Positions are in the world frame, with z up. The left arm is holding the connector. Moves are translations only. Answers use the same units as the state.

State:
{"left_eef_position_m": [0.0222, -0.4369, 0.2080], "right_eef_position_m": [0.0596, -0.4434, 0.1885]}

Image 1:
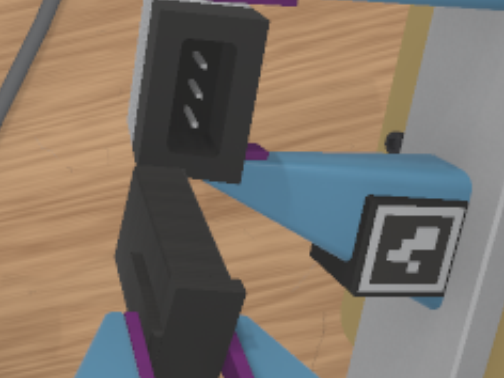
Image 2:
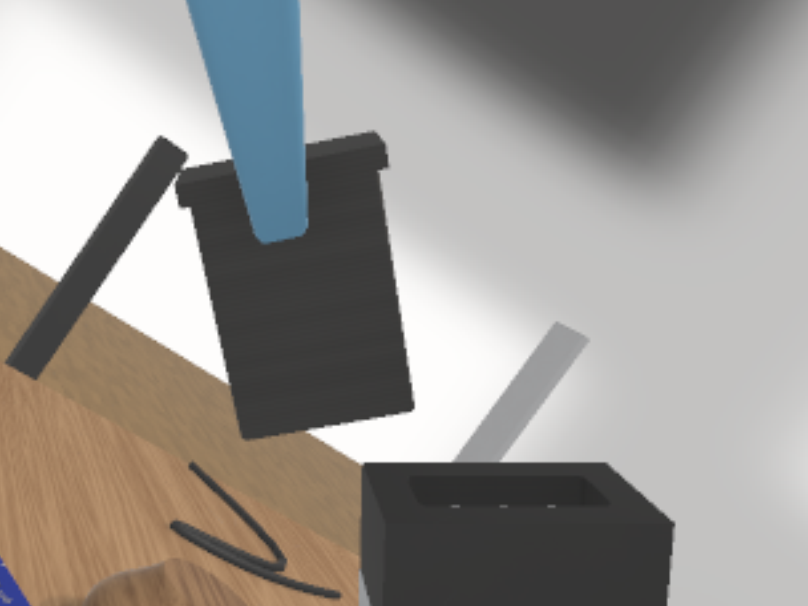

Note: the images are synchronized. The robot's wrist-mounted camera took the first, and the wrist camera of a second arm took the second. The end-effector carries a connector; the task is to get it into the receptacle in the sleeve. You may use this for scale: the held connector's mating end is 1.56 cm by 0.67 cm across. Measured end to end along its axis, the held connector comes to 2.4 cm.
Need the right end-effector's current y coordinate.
-0.4434
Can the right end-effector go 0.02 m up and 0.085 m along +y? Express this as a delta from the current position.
[0.0000, 0.0850, 0.0200]
